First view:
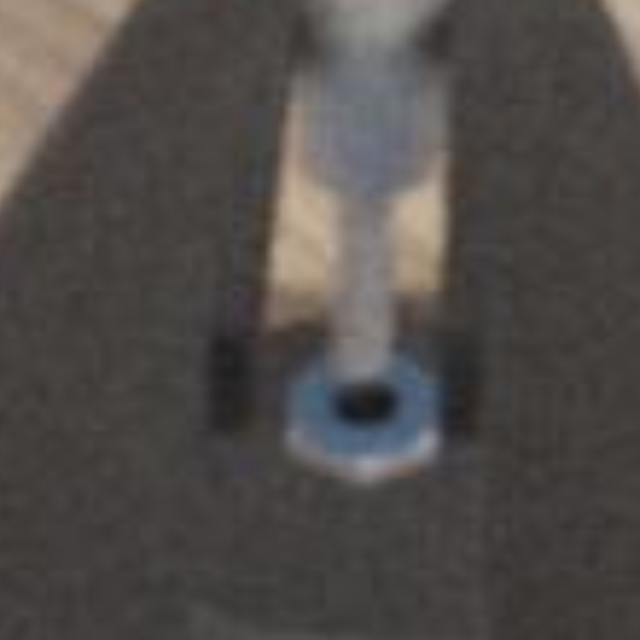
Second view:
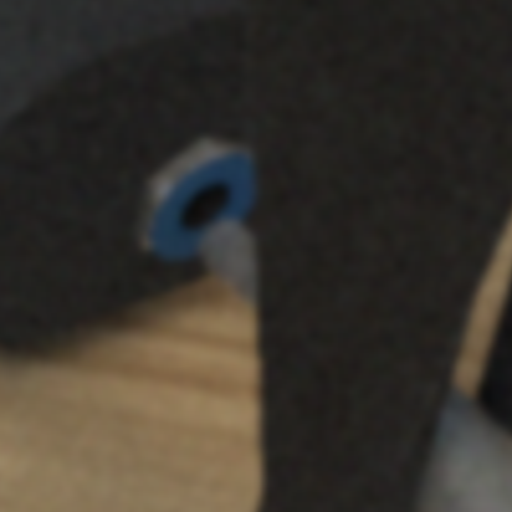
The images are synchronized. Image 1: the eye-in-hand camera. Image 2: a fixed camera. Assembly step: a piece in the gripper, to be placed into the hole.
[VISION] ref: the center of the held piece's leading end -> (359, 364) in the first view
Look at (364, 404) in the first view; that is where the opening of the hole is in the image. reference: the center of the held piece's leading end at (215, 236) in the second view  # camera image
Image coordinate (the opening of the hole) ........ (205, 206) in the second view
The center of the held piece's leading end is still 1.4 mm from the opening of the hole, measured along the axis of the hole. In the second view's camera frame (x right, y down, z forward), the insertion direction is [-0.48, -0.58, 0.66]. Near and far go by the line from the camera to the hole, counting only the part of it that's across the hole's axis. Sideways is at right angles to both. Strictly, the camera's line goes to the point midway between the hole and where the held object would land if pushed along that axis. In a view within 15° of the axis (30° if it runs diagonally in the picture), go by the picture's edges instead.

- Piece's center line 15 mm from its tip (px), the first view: (367, 184)
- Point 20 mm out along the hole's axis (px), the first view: (365, 142)
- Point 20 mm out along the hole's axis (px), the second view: (368, 381)
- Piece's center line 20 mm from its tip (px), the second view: (376, 397)
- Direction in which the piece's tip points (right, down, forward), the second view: [-0.45, -0.52, 0.73]
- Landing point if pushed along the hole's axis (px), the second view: (204, 225)
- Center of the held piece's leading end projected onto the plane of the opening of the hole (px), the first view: (359, 381)
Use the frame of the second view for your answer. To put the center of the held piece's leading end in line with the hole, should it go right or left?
Right
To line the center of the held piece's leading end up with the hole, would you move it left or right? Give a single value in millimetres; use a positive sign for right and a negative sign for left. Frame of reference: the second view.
1.0
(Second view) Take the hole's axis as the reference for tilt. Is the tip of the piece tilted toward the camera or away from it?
away
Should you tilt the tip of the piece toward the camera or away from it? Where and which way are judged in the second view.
toward
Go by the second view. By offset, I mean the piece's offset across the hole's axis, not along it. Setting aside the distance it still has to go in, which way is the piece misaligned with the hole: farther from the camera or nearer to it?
Farther
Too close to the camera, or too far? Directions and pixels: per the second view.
Too far.
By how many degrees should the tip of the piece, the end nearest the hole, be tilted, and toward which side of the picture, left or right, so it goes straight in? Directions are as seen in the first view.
2° to the right
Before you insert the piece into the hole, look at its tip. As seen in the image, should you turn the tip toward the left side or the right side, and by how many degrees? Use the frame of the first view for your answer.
The right side, 2 degrees
